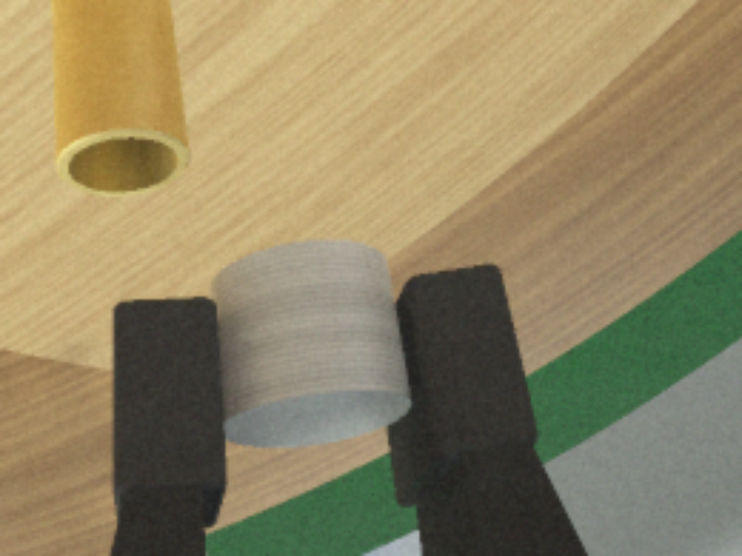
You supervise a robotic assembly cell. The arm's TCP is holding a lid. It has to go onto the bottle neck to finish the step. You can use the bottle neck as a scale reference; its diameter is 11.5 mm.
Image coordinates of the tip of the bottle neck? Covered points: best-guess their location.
(123, 166)

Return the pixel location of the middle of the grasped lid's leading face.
(298, 276)

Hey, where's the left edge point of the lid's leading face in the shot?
(209, 287)

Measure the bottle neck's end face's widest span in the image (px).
134

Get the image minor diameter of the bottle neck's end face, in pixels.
66

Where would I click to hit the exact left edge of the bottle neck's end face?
(56, 173)

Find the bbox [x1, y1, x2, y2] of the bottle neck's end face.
[56, 131, 190, 197]

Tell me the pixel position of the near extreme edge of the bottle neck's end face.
(114, 132)

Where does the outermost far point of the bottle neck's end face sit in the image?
(131, 196)

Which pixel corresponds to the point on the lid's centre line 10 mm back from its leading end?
(310, 373)

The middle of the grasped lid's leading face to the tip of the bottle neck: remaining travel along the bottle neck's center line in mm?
7 mm

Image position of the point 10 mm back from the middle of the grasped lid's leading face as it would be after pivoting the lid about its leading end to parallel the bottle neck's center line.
(315, 372)

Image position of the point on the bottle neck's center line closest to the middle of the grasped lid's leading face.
(128, 236)

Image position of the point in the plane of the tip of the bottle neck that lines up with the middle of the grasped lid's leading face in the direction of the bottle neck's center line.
(287, 213)

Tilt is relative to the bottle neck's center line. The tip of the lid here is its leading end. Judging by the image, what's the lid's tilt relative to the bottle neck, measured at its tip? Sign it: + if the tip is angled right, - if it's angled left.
2.5°

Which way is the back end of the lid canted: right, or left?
It's canted left.

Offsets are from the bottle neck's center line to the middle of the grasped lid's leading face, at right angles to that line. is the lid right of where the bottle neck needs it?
yes

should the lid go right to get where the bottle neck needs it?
no

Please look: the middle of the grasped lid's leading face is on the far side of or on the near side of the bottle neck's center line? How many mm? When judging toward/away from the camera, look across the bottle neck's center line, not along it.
14 mm to the far side
